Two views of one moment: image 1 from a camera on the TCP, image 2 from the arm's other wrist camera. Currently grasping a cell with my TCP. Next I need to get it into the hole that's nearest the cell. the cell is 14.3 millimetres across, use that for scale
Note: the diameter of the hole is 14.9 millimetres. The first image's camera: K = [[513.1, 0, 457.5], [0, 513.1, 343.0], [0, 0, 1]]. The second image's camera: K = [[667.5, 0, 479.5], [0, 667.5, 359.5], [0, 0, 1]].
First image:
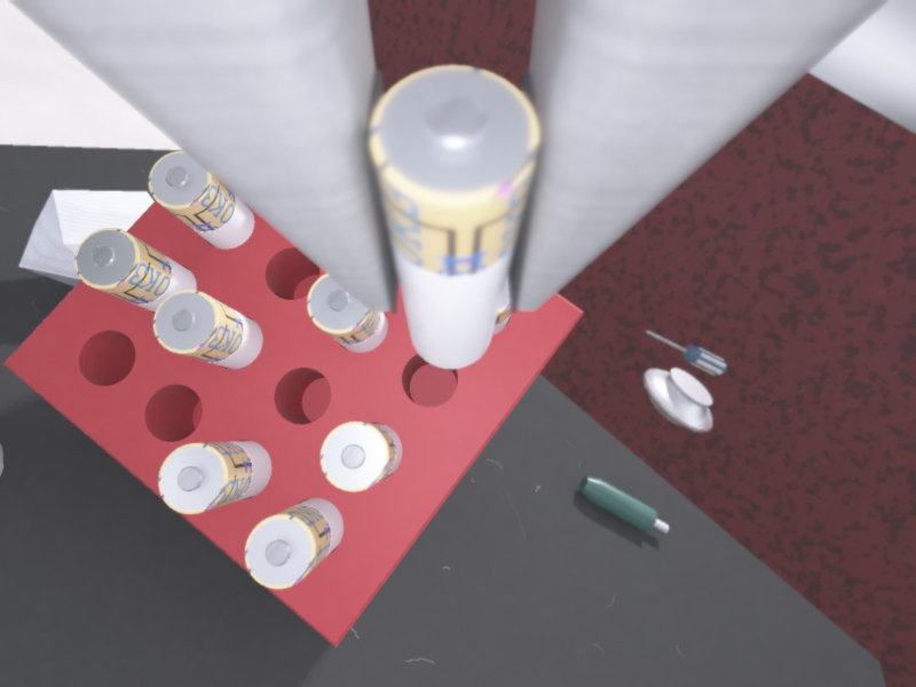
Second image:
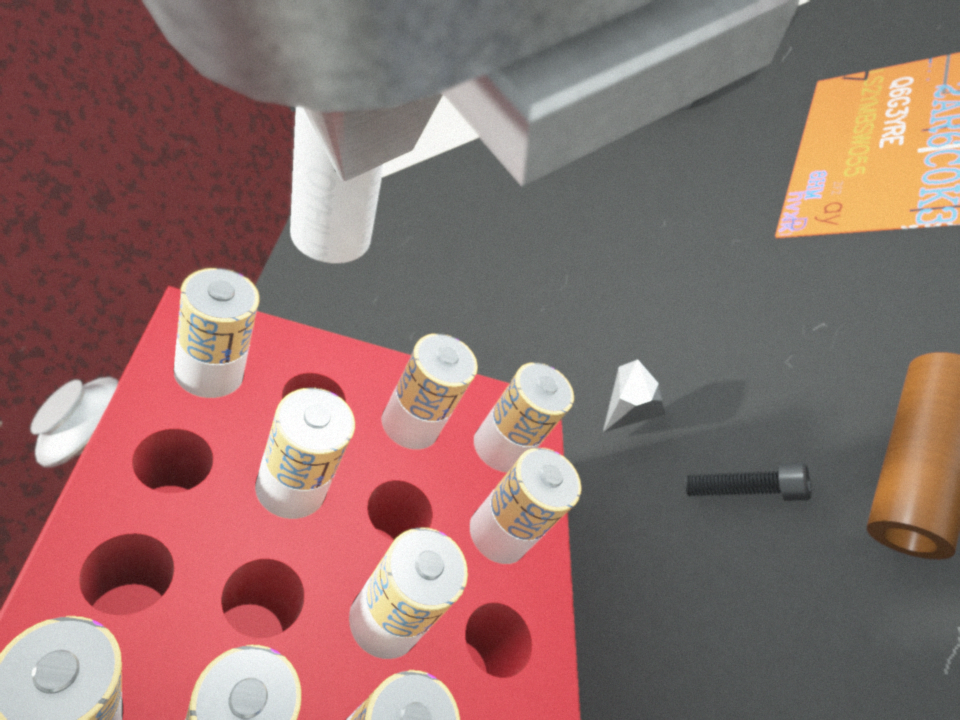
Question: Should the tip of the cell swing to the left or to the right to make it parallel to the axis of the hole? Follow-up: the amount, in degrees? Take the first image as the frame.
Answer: Right, 1°

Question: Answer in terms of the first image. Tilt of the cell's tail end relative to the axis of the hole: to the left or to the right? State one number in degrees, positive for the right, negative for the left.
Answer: 1

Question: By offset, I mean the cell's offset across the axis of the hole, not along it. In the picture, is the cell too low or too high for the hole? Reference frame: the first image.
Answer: It's too high in the picture.

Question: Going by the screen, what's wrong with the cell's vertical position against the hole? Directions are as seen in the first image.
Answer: It's high

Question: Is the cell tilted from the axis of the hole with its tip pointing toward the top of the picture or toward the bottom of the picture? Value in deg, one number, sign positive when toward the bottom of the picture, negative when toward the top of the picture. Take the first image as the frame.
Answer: 8
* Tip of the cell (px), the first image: [451, 330]
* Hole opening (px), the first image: [429, 378]
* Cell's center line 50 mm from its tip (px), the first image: [455, 128]
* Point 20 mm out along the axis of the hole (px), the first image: [425, 369]
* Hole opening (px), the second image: [314, 398]
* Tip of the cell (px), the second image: [331, 236]
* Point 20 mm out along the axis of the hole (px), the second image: [333, 343]
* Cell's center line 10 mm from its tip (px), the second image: [335, 194]
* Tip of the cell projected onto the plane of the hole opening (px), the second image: [288, 382]
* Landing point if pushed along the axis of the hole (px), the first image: [452, 364]
